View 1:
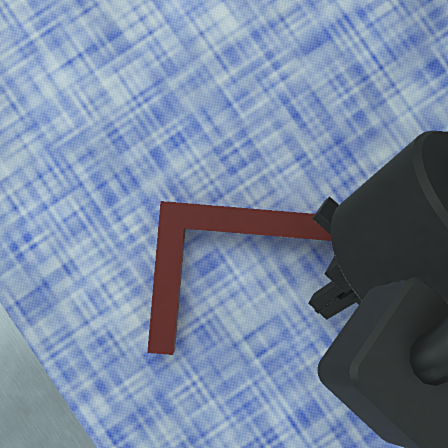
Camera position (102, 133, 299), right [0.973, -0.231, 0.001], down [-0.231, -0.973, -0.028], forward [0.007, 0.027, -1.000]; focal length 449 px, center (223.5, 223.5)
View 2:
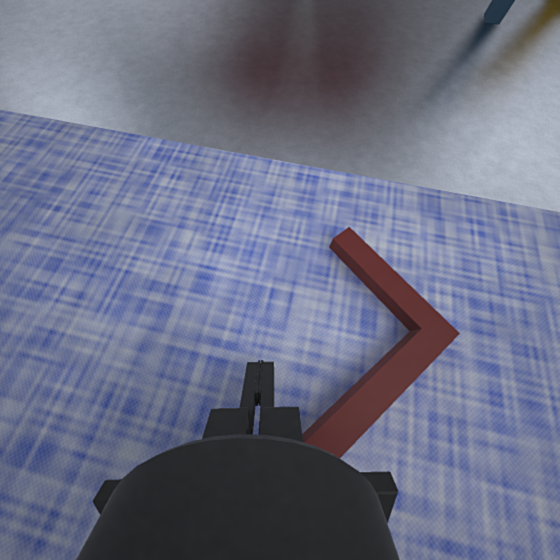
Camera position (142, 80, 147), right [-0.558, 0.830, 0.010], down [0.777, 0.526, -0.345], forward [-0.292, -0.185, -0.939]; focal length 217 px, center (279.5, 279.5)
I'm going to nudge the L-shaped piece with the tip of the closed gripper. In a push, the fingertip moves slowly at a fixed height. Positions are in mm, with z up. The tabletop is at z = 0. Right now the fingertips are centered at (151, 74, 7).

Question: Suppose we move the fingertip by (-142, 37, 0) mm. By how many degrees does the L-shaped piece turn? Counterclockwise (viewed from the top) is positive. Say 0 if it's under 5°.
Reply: -24

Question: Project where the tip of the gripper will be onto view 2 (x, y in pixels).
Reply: (410, 228)

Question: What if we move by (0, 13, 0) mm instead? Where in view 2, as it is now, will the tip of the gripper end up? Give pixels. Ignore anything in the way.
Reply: (278, 379)

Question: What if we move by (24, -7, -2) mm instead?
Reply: (228, 395)
